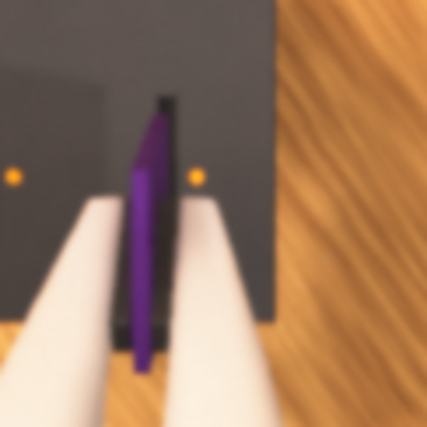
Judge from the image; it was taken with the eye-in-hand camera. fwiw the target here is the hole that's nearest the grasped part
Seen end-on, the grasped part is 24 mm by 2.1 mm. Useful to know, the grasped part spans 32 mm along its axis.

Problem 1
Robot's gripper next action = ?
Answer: It's lined up and straight, so slide it straight in.
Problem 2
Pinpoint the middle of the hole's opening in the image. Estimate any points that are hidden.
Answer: [167, 176]
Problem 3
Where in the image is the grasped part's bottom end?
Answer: [161, 196]
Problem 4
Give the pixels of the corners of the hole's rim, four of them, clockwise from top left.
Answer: [158, 97], [175, 97], [176, 253], [159, 253]
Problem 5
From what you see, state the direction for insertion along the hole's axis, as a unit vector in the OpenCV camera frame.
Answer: [0.00, -0.09, 1.00]
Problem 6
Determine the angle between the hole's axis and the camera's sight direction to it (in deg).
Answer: 15°
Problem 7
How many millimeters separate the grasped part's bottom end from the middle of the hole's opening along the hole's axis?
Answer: Can't tell exactly when looking along the axis: about 4 to 21 mm. A look from the side would settle it.
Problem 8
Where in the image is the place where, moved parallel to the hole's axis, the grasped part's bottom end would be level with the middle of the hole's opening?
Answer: [166, 176]
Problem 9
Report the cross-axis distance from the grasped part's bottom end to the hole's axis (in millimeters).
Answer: 0.1 mm
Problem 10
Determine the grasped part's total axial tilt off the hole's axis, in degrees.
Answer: 0°
